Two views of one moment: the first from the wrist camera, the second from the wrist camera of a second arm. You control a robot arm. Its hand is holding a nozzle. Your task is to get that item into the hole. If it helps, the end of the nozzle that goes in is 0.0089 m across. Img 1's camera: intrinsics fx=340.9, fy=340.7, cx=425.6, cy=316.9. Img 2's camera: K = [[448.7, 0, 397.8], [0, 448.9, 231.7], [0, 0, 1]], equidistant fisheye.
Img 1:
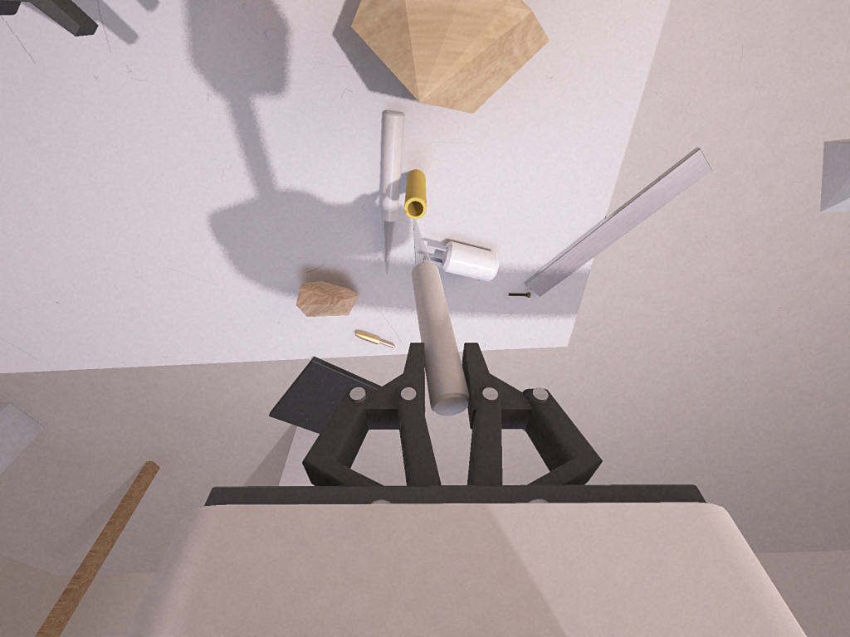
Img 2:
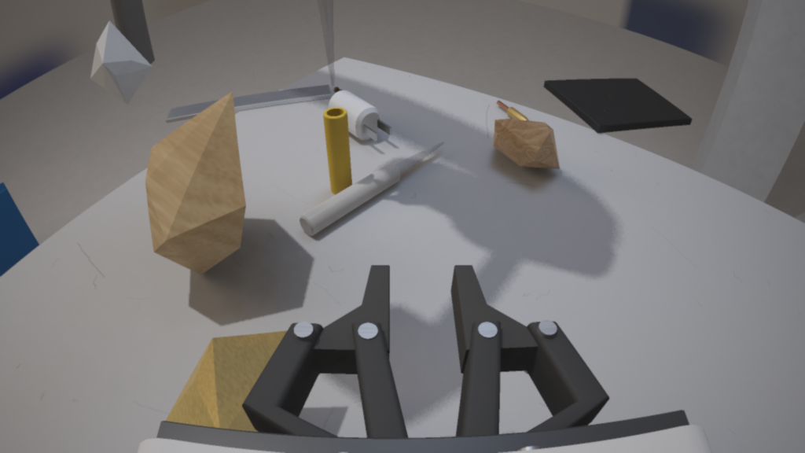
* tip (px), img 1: (414, 220)
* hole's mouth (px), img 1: (415, 208)
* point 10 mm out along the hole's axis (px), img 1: (415, 215)
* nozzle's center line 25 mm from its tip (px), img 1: (419, 243)
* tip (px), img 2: (333, 85)
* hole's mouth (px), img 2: (335, 112)
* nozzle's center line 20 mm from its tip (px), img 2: (329, 50)
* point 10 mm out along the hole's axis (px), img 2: (333, 96)
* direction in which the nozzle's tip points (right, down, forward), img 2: [0.04, 0.81, 0.59]
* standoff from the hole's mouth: 17.2 mm
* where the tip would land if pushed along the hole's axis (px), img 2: (335, 112)
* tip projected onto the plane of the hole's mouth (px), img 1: (415, 208)
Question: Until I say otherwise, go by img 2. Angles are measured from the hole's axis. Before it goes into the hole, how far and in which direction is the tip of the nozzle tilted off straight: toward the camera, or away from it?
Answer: 7° toward the camera
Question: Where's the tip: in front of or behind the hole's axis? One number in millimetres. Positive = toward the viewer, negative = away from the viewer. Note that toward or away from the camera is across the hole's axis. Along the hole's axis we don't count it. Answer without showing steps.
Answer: 0.3
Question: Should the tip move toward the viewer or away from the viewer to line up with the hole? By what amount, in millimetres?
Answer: away, 0.3 mm
